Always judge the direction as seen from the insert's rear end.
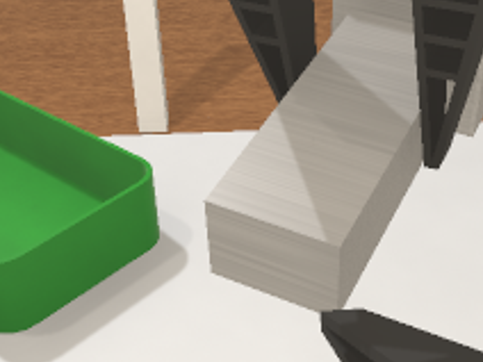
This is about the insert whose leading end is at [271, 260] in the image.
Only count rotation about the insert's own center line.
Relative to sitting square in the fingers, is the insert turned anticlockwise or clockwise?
anticlockwise
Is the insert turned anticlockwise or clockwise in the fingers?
anticlockwise
